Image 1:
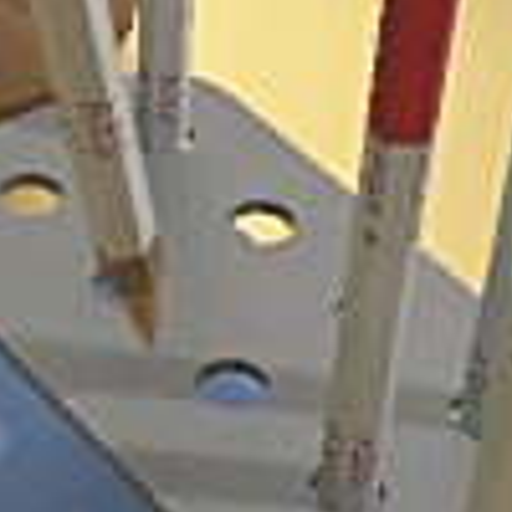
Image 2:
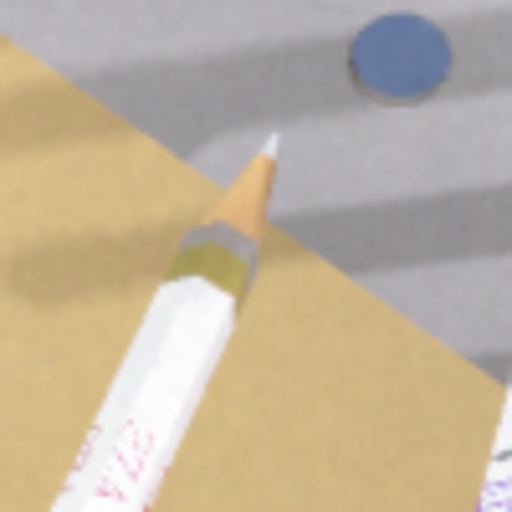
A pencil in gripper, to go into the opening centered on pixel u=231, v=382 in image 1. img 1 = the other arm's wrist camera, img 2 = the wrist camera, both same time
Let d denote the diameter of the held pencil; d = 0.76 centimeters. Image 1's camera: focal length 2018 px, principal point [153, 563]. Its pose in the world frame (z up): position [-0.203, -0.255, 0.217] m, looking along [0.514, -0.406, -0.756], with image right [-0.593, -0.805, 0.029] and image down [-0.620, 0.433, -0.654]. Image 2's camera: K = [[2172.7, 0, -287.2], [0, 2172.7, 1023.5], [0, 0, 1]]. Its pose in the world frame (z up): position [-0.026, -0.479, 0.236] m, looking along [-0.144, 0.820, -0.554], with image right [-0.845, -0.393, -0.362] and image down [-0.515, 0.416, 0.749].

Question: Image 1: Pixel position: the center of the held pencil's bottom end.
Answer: [152, 350]

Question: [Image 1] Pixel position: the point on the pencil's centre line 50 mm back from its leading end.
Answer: [82, 60]

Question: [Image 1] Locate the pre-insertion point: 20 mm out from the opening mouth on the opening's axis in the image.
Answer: [241, 262]

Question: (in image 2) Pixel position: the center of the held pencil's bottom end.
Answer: [277, 135]

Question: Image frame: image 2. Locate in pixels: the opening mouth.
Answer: [398, 63]

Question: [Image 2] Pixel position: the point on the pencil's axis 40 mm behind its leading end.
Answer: [123, 461]

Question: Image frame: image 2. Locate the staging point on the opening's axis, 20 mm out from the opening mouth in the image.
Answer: [355, 180]

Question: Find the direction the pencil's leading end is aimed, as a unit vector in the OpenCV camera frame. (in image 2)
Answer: [0.42, -0.84, 0.34]

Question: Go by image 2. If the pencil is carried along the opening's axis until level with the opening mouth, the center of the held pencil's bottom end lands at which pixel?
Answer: [291, 101]

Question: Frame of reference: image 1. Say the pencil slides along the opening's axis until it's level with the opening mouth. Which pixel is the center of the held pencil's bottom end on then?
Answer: [151, 385]

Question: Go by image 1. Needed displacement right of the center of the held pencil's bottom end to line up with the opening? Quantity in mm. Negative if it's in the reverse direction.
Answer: 10.2

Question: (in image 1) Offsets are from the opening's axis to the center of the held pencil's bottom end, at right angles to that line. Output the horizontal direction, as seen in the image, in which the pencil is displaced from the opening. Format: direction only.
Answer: left

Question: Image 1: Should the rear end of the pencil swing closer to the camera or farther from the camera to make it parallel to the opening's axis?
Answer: farther

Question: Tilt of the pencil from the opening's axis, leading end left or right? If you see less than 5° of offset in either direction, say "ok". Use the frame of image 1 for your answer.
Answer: right

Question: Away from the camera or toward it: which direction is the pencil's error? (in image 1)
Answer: Toward the camera.

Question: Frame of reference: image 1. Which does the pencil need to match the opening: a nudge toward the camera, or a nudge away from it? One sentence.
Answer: It needs a nudge away from the camera.

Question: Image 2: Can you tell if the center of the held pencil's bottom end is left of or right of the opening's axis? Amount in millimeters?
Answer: left, 7.9 mm

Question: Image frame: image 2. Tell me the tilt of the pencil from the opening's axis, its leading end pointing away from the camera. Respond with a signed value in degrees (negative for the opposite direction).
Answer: -14

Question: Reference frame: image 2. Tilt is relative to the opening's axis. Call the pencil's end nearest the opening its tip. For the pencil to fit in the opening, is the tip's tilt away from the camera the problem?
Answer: No
